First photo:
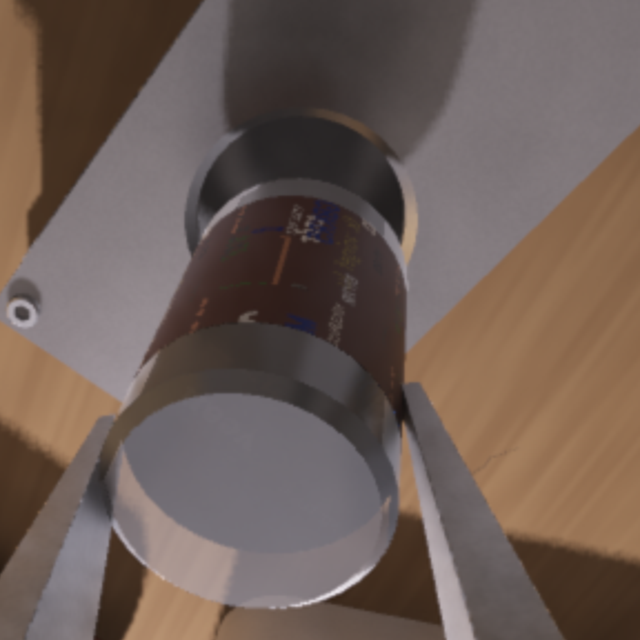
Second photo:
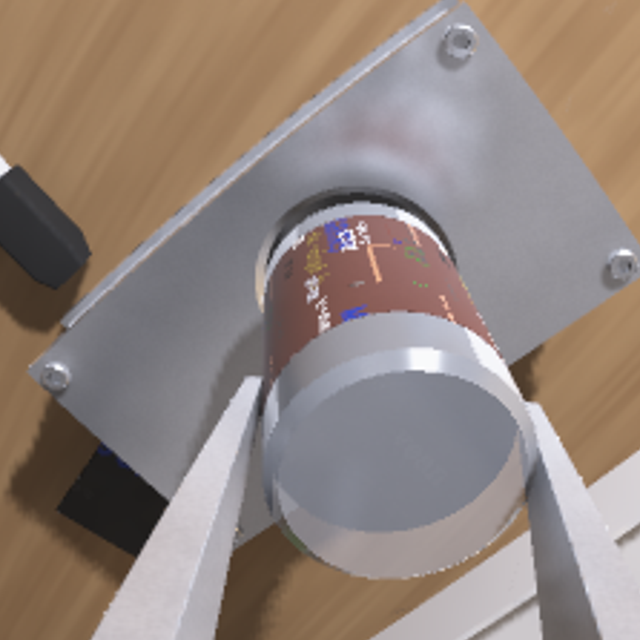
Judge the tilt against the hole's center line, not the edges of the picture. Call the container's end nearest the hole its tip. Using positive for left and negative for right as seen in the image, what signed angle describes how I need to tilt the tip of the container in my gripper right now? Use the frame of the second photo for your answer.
-6°
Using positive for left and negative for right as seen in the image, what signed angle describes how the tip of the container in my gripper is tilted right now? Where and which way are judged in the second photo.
6°
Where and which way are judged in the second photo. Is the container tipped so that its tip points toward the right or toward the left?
Its tip points toward the left.
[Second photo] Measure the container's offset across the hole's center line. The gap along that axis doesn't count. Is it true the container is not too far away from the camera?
Yes
